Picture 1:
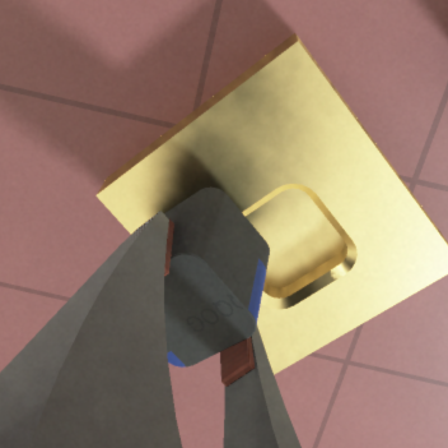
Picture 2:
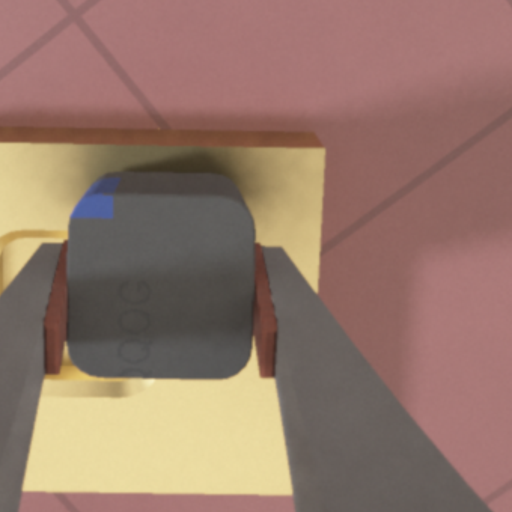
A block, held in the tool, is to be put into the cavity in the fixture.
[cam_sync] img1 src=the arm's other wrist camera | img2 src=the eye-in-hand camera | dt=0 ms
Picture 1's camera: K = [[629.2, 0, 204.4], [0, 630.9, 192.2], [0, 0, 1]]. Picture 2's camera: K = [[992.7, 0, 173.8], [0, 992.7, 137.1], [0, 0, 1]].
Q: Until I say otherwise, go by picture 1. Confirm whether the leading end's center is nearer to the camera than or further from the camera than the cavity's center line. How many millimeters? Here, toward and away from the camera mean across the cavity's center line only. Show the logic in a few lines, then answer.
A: Picture 1: leading end at (208, 241), cavity at (285, 249)
Picture 2: leading end at (163, 249), cavity at (72, 315)
Let g be the gap along the axis, d the offset away from picture 1's camera, and s the offset to the right in picture 1
s ≈ -18.6 mm
In picture 1 it looks -3.3 mm out along the axis: 0.47 g + 0.88 d + 0.11 s = -3.3
In picture 2 it looks -12.6 mm out along the axis: 0.4 g - 0.41 d + 0.82 s = -12.6
Solving: g = 3.3 mm, d = -3.2 mm
Final answer: 3.2 mm nearer
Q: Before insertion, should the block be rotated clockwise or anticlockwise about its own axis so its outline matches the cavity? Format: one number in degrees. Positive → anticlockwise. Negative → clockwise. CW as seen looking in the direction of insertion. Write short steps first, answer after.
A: Across its leading end, its midline runs from (176, 205) to (238, 275)
Matched to the cavity, that would run from (176, 205) to (238, 275)
So it's rolled about 0°
Final answer: 0
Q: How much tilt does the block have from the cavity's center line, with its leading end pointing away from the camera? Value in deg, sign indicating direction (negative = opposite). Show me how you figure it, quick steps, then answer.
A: Leading end at (208, 241)
20 mm back along its center line: (190, 292)
If it were straight, that would be at (201, 285)
The difference has a component of 8.9 px further from the camera
At about 4.16 px/mm, that's 8.9 / 4.16 = 2.1 mm
Its rear end leans asin(2.1 / 20) = 6° that way, so its leading end points nearer to the camera
Final answer: -6
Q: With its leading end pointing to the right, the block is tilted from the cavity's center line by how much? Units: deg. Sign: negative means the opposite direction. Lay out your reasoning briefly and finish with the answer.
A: Leading end at (208, 241)
20 mm back along its center line: (190, 292)
If it were straight, that would be at (201, 285)
The difference has a component of 10.9 px to the left
At about 4.78 px/mm, that's 10.9 / 4.78 = 2.3 mm
Its rear end leans asin(2.3 / 20) = 7° that way, so its leading end points to the right
Final answer: +7
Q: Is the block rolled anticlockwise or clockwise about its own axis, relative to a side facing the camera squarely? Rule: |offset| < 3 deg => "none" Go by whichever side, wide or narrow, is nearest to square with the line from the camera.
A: clockwise
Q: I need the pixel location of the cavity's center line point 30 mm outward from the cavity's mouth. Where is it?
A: (292, 320)
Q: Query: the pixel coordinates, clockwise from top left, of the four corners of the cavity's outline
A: (215, 239), (297, 184), (356, 258), (275, 309)
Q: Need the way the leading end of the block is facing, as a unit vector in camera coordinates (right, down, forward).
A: [0.19, -0.47, 0.86]
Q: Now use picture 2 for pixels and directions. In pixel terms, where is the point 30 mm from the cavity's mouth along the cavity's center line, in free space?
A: (50, 408)
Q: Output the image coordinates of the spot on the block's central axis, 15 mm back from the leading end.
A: (162, 269)
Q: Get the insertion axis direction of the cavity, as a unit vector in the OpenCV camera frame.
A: [-0.01, -0.22, 0.98]
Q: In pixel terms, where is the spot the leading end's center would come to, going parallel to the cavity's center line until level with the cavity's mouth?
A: (163, 241)
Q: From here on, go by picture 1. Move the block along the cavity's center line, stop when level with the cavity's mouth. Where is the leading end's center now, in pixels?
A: (209, 234)
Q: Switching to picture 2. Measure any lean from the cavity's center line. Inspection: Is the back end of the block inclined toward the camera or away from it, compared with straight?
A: The back end is inclined 9° toward the camera.
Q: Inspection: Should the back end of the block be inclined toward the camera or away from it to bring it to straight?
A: The back end should be inclined 9° away from the camera.
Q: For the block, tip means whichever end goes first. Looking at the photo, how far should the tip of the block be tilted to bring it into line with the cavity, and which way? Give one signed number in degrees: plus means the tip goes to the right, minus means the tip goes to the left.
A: -2°
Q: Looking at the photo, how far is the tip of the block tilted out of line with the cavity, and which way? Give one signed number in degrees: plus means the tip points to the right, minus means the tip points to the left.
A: 2°
